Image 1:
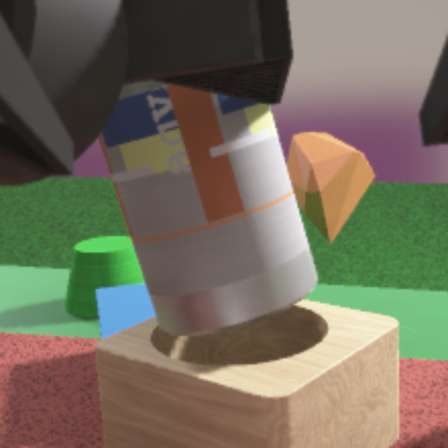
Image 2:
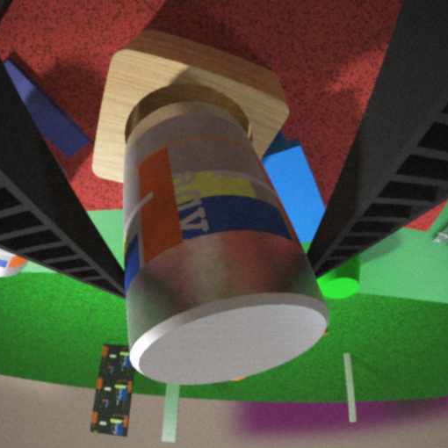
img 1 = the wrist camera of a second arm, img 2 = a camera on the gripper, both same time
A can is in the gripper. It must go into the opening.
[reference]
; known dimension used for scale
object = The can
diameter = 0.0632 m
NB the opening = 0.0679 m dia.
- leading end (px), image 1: x=239, y=305
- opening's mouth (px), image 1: x=239, y=329
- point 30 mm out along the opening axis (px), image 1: x=235, y=254
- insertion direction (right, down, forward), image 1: [0.05, 0.97, 0.24]
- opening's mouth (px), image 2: x=187, y=141
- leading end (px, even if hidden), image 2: x=186, y=154
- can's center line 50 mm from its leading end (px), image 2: x=202, y=220
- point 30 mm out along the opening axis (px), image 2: x=179, y=174
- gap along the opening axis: 9 mm
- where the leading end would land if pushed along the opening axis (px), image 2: x=188, y=146
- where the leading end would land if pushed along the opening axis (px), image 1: x=241, y=327
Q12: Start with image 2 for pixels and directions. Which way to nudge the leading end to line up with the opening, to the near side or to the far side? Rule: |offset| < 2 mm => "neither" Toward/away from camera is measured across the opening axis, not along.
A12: near side
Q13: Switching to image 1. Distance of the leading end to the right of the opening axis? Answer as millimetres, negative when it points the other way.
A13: +1
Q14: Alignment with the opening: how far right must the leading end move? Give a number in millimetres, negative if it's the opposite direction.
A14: -1
